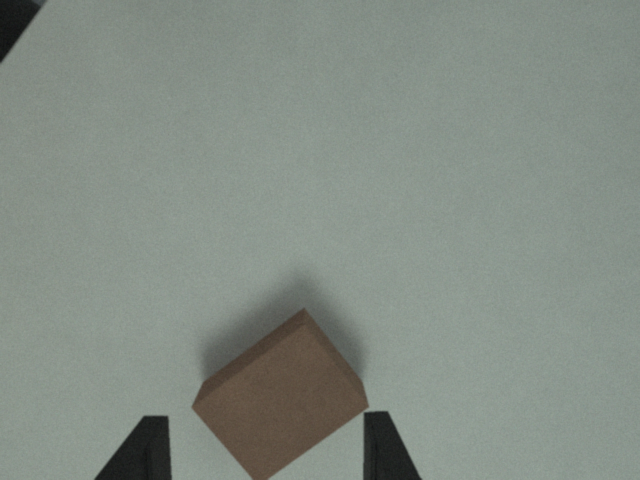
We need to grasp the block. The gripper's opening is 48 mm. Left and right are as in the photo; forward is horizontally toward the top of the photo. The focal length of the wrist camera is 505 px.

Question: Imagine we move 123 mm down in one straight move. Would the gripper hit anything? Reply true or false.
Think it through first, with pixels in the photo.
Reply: Path of the gripper's tip: (267, 456) to (285, 312)
Height above the table: 151 mm to 28 mm
Nothing is in the way.
Answer: false

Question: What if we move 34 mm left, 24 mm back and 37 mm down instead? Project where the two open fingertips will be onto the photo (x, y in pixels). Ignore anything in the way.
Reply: (98, 461) and (245, 458)
